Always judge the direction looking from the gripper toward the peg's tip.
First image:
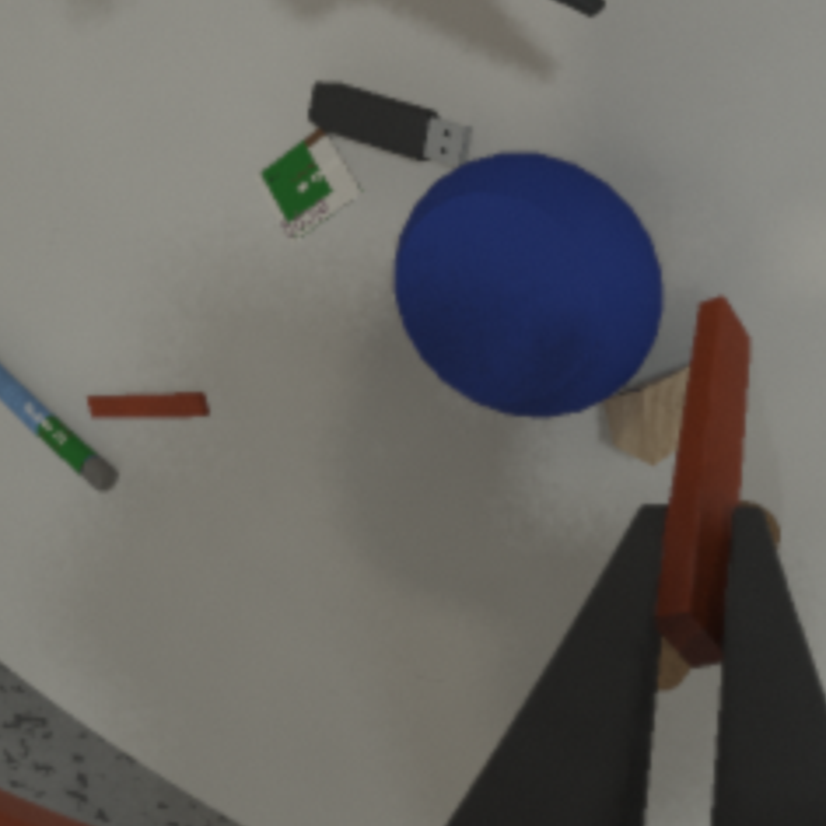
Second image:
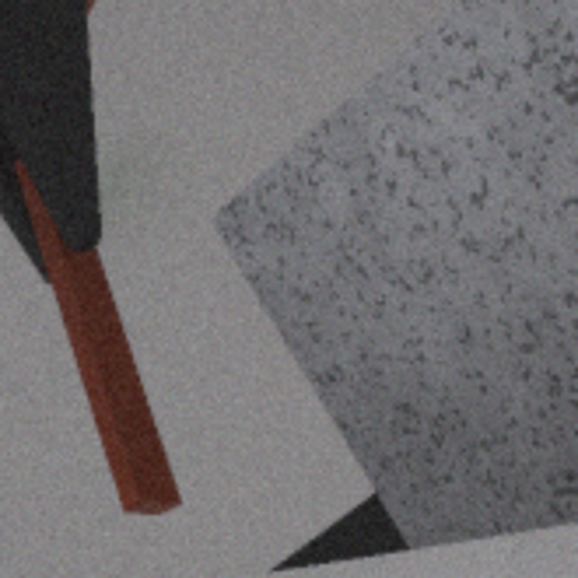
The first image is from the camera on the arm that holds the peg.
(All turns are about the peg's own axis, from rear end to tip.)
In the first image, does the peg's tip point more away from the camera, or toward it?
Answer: Away

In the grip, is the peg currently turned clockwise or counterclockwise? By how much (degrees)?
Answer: Counterclockwise, 25 degrees
